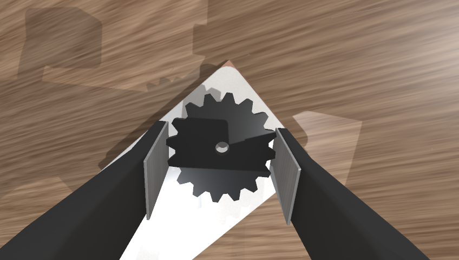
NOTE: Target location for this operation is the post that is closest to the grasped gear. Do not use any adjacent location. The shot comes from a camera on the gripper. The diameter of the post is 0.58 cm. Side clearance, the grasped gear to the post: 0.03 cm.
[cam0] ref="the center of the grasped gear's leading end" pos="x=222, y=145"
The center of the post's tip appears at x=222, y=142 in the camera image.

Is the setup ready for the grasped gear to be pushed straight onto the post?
No. Tilt the grasped gear's tail end 2° to the left, pivoting on its leading end. Move the grasped gear 1 mm toward the bottom of the picture. Then slide it straight on.
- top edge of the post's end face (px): x=222, y=137
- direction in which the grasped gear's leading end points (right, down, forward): [-0.05, -0.12, 0.99]
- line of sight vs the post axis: 10°
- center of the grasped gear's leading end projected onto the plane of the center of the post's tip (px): x=222, y=141
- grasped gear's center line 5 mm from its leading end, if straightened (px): x=221, y=147
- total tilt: 3°
